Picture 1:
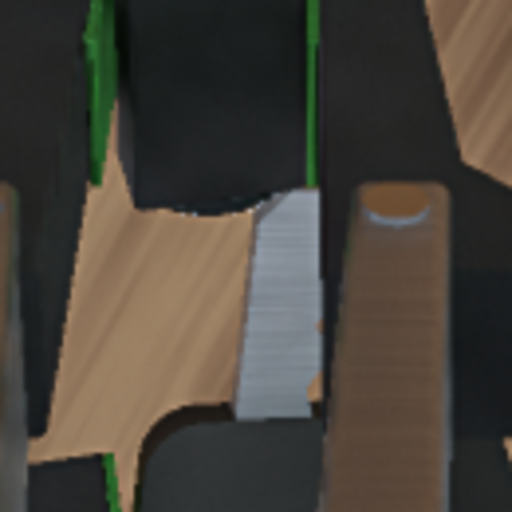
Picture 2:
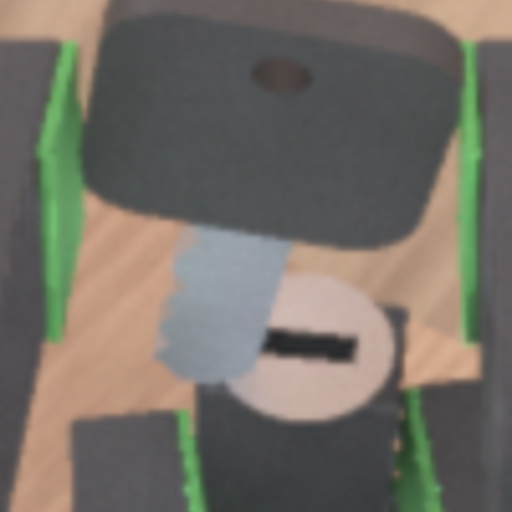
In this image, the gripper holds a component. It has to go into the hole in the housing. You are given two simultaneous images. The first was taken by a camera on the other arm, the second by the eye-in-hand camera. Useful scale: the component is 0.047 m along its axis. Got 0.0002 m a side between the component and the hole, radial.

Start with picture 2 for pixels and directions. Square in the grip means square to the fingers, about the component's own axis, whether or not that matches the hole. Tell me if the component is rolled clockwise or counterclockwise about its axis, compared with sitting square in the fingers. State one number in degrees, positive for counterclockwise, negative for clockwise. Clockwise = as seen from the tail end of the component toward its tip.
-5
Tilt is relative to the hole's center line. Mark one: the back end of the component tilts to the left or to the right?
right
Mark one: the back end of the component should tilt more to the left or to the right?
left
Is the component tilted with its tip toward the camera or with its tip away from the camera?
It's tilted 8° with its tip away from the camera.
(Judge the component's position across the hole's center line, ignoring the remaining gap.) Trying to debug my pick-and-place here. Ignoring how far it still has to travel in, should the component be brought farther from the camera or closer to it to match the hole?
Farther
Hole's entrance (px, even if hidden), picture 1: [210, 172]
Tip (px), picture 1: [302, 185]
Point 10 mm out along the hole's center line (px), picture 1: [212, 265]
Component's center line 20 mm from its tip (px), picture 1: [277, 385]
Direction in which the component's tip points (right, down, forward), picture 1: [0.11, -0.97, -0.21]
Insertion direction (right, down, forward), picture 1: [0.00, -0.93, -0.36]
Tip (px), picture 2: [197, 369]
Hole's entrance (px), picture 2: [303, 345]
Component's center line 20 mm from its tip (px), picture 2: [235, 231]
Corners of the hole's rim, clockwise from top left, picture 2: [251, 325], [358, 336], [355, 365], [247, 354]
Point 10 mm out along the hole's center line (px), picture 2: [307, 263]
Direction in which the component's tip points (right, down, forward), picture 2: [-0.16, 0.64, 0.75]
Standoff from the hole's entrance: 0.4 mm
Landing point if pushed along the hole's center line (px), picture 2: [197, 372]
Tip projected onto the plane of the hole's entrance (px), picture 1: [302, 181]
